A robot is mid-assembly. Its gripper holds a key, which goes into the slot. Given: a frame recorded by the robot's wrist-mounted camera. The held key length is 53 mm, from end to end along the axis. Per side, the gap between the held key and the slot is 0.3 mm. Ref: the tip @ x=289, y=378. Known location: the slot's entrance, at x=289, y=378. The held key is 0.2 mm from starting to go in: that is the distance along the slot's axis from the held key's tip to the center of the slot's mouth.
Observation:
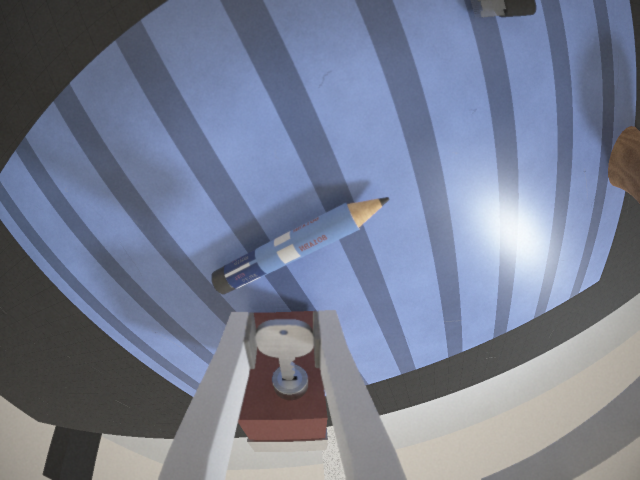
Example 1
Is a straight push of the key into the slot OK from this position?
Yes. It's lined up and straight, so slide it straight in.
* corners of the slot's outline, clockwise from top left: x=282, y=376, x=297, y=375, x=297, y=380, x=282, y=380
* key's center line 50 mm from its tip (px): x=283, y=326
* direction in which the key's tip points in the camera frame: [-0.02, 0.81, 0.58]
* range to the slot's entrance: 17.7 cm
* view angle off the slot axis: 28 degrees
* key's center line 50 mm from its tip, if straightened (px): x=282, y=326
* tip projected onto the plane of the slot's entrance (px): x=289, y=378
